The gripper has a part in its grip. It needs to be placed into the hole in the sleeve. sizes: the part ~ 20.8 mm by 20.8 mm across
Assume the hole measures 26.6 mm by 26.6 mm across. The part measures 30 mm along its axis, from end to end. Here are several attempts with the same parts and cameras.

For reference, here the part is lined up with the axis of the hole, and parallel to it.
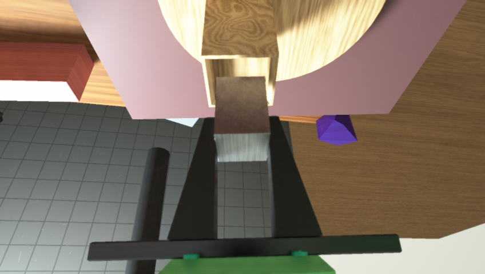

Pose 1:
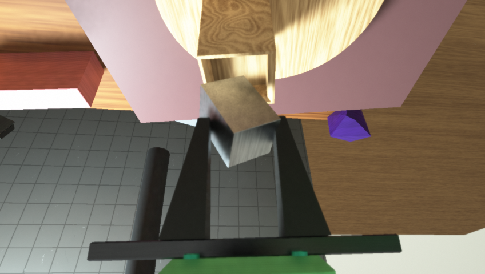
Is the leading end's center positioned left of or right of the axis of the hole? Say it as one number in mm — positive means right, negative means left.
-8.7
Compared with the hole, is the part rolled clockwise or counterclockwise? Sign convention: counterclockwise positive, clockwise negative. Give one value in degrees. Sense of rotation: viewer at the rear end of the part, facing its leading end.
-14.2
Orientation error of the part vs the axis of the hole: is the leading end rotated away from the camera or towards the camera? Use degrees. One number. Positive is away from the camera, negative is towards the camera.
5.2
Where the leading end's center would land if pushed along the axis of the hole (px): (220,86)

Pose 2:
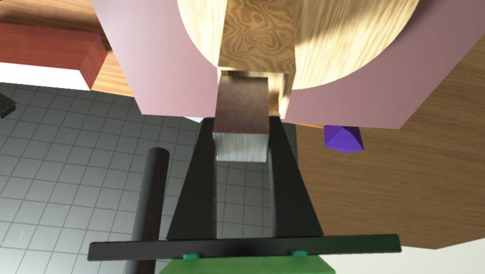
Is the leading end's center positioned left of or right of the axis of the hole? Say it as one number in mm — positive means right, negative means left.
-4.9
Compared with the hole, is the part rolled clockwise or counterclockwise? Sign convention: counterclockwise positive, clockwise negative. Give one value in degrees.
1.8
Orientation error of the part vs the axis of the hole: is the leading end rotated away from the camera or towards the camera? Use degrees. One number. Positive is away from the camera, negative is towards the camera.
1.2
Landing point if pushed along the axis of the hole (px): (244,91)

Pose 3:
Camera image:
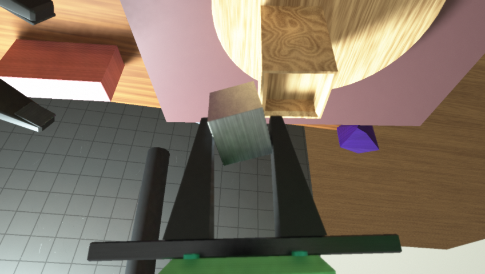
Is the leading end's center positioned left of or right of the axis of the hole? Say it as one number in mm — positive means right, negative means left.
-27.4
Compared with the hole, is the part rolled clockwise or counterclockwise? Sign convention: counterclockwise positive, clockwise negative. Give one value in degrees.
13.4
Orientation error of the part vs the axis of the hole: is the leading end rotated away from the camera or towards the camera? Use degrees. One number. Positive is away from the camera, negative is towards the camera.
25.7
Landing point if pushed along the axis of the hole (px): (237,96)

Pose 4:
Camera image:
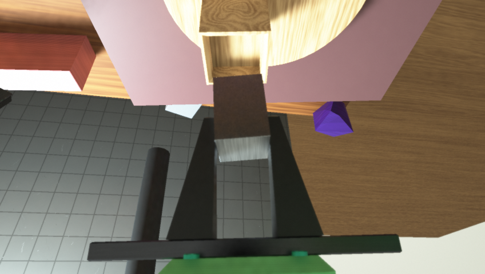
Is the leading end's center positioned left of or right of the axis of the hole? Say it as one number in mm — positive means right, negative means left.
1.0
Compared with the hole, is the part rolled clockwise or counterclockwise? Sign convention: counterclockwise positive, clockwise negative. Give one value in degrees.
1.9
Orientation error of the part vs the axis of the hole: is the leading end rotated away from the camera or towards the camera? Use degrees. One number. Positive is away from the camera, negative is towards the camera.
-5.7
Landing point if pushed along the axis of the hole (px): (237,57)

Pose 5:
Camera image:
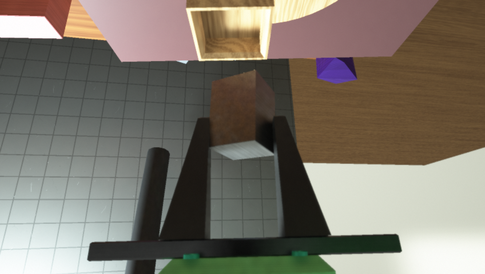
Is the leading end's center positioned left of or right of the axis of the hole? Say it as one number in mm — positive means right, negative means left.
5.0
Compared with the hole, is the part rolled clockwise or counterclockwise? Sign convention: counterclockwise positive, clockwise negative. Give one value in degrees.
27.6
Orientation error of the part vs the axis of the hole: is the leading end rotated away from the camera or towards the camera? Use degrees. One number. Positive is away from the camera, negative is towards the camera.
0.4
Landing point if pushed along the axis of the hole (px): (243,52)

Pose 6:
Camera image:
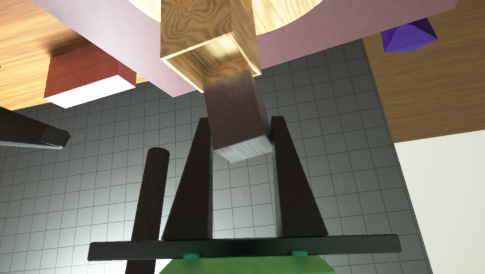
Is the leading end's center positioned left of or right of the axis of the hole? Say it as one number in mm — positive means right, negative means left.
7.6
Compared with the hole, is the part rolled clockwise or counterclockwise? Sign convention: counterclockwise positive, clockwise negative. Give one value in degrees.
-5.2
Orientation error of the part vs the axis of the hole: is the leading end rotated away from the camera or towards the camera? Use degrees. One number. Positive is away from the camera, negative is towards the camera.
2.5
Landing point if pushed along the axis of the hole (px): (231,70)

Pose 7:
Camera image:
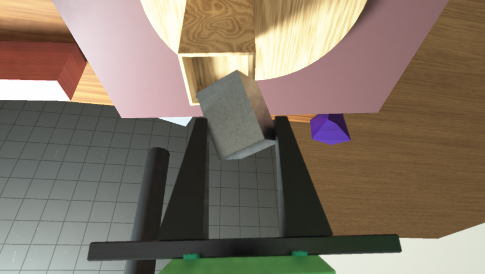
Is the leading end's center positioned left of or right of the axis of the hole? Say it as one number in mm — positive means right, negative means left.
3.6
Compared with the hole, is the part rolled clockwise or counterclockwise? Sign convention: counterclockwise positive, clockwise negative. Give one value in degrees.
30.3
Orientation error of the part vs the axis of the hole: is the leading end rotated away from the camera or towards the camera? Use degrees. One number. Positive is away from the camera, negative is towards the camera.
-19.3
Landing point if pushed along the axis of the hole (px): (227,73)
